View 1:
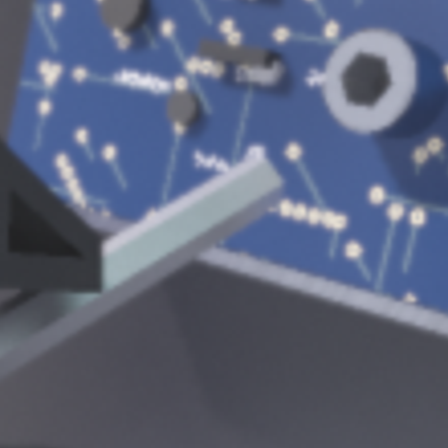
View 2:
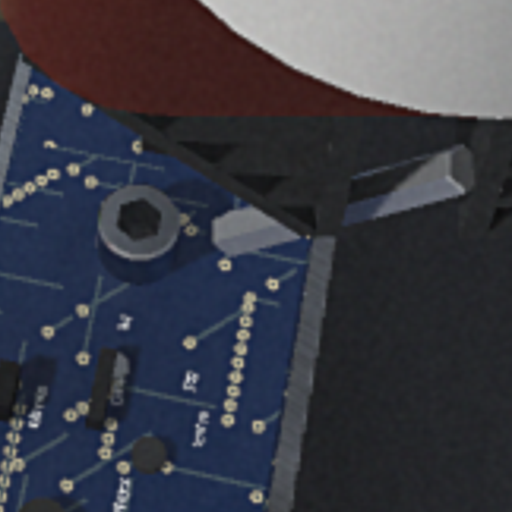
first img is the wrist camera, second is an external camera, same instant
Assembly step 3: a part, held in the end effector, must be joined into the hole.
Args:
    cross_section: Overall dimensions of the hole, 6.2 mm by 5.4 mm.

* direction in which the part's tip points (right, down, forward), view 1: [0.76, -0.44, 0.48]
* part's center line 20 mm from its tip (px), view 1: (116, 271)
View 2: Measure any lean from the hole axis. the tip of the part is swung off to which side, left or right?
left
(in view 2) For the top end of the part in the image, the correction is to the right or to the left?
left
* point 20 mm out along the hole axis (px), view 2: (141, 145)
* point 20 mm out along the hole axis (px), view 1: (255, 48)
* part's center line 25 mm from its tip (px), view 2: (340, 203)
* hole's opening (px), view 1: (365, 79)
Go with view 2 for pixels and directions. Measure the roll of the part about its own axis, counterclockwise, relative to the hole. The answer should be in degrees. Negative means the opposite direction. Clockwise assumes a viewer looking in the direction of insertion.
12
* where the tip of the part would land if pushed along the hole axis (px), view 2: (226, 264)
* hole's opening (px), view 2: (139, 219)
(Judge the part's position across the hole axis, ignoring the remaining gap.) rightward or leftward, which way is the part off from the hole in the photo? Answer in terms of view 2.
rightward
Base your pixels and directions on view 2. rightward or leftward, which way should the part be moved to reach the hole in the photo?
leftward
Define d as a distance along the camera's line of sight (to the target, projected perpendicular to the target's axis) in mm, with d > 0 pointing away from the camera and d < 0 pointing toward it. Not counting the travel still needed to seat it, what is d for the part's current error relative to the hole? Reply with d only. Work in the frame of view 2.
-5.0
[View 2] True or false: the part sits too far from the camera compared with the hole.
False
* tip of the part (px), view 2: (228, 234)
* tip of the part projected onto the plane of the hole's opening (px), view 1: (310, 186)
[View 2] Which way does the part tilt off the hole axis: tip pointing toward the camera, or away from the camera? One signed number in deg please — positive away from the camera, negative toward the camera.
13
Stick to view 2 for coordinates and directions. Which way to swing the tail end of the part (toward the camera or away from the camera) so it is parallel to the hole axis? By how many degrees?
13° away
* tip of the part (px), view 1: (266, 180)
